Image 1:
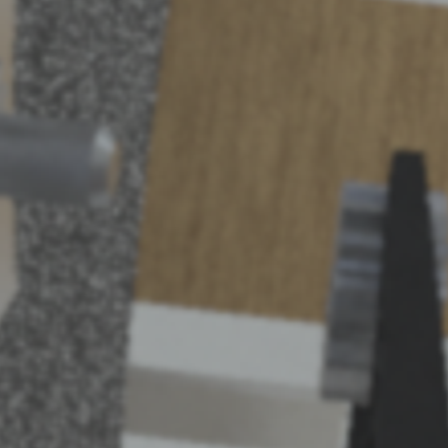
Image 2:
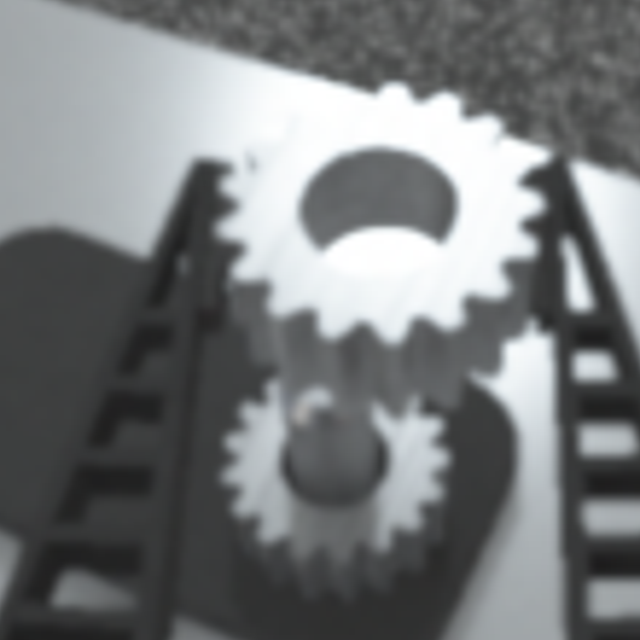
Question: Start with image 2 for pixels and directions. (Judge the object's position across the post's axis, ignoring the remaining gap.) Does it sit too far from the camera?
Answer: No.
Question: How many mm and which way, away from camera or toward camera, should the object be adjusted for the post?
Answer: 10.1 mm away from the camera.
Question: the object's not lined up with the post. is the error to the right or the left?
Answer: to the right
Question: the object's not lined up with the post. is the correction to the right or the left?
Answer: to the left
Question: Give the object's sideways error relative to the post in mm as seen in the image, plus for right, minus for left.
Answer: +7.3 mm
